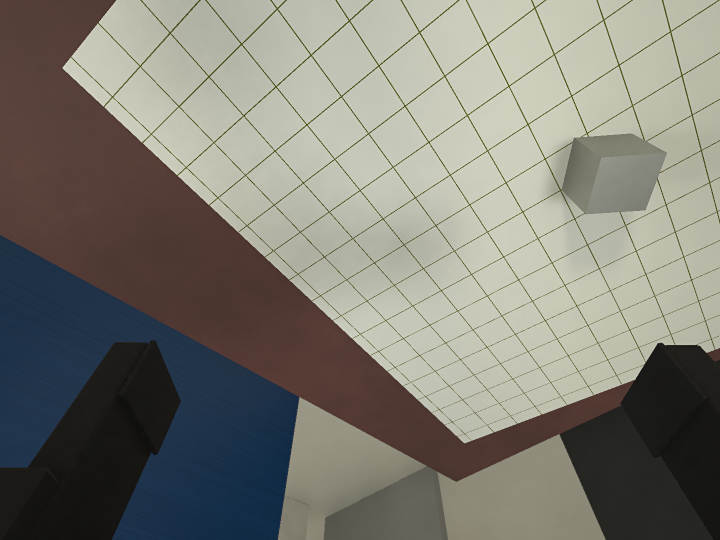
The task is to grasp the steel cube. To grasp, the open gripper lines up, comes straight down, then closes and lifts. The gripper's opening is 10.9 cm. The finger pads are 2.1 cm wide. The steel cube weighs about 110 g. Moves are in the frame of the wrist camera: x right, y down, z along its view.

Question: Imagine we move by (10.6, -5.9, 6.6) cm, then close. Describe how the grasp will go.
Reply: It's held firmly, and lifts cleanly.
